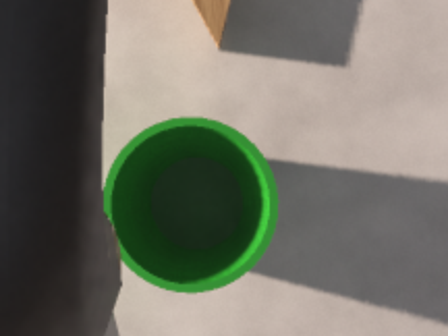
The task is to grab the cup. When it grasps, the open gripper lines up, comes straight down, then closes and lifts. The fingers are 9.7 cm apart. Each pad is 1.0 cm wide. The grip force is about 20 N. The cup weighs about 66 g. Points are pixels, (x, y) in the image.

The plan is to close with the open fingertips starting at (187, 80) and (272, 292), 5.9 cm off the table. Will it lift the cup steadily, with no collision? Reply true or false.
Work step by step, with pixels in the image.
Way in: clear.
The fingers overlap it by 4.9 cm from their tips.
Width at the pads: 6.6 cm
Once gripped, the pads press on it about 10° from head-on.
Weight: about 66 g
Center of mass: (194, 204), 1.8 cm horizontally from the middle of where it's gripped
The pads can hold that.
Answer: true
